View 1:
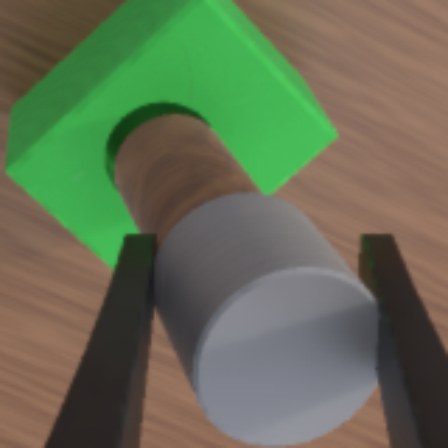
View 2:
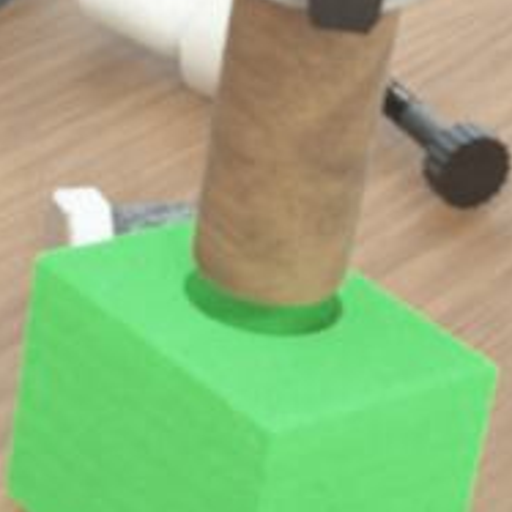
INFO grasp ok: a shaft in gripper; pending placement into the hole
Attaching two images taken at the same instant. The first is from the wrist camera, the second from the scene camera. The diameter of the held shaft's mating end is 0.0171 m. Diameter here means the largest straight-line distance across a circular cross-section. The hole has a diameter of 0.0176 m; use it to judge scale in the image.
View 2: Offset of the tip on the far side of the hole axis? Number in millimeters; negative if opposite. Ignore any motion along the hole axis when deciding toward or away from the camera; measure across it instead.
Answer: -0.9
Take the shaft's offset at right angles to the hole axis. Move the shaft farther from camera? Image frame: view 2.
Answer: Yes
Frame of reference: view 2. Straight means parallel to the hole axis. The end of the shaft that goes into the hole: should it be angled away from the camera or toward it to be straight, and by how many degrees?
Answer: Toward the camera, 7.9°
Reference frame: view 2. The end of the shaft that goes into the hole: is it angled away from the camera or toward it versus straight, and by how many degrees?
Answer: Away from the camera, 7.9°
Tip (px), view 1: (171,169)
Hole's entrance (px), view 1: (162,156)
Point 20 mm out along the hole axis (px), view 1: (174,208)
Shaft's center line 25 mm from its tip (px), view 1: (213,236)
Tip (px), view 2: (269,258)
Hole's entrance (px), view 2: (262,296)
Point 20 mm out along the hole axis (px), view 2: (291,130)
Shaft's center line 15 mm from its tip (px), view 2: (290,141)
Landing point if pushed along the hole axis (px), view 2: (262,300)
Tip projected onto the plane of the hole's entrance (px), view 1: (168,156)
